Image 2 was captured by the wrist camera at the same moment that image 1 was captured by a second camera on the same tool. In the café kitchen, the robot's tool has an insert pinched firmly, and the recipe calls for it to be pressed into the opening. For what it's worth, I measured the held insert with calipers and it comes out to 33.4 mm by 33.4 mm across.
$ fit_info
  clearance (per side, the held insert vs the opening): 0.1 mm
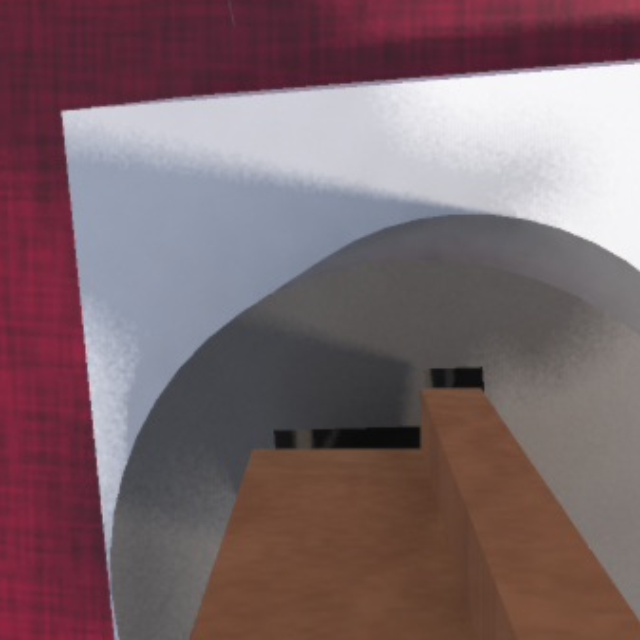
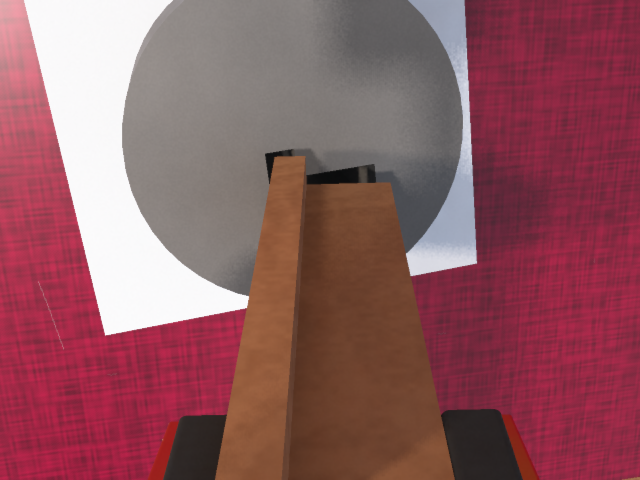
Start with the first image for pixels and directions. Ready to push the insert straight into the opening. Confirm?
Not yet. Tilt the insert's back end 12.2 degrees left and 5.6 degrees down in the image, pivoting on its tip. Turn it 4.4 degrees counterclockwise, as seen from its back end. Then push it straight in.
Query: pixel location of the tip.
(366, 502)
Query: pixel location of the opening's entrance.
(382, 477)
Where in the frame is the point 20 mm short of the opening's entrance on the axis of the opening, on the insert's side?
(356, 519)
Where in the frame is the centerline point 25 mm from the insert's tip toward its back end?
(370, 545)
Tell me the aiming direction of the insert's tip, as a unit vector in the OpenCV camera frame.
[0.00, 0.00, 1.00]
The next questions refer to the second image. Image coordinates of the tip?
(334, 208)
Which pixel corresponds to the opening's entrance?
(325, 197)
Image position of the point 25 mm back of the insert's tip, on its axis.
(334, 244)
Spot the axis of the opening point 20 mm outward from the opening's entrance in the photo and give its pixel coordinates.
(339, 215)
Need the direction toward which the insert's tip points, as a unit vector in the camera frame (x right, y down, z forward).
[0.01, -0.43, 0.90]
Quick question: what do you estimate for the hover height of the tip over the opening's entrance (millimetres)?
13
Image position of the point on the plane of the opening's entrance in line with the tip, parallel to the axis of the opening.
(325, 197)
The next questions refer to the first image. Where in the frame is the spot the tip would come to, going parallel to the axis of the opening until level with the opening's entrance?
(382, 477)
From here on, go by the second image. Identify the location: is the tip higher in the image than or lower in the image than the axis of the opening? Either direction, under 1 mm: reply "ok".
ok
